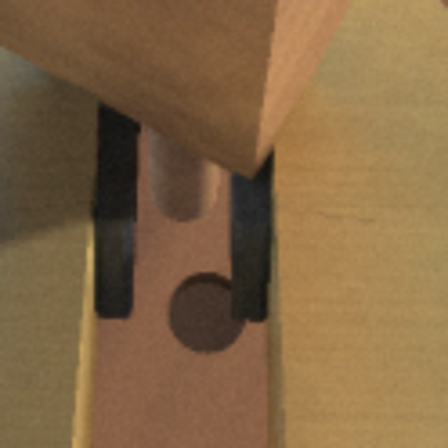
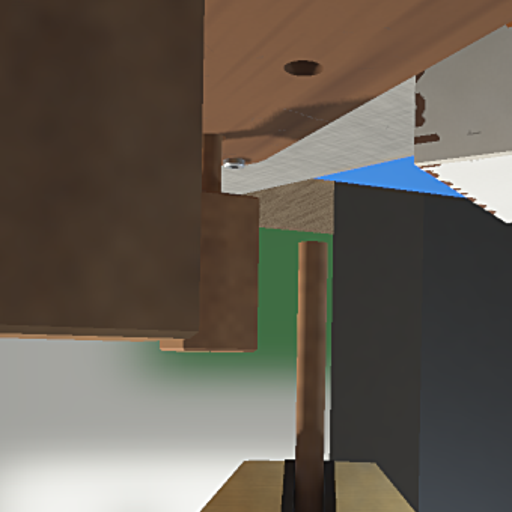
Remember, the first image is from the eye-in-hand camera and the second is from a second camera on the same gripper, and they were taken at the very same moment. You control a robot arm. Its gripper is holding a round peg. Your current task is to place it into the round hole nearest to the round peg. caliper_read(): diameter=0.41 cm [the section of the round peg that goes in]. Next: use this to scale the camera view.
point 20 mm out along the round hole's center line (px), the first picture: x=210, y=257
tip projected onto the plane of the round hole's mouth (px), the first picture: x=182, y=261
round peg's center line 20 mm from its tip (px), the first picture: x=185, y=105
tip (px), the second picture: x=313, y=243
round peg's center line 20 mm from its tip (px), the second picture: x=310, y=383
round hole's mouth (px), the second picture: x=303, y=68
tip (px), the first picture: x=183, y=188
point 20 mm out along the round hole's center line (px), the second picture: x=301, y=213
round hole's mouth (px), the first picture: x=206, y=312
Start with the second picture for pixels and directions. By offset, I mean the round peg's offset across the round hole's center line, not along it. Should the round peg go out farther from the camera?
No
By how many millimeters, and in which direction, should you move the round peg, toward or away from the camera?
3.5 mm toward the camera
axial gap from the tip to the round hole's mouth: 23.6 mm
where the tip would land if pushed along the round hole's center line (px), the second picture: x=316, y=78
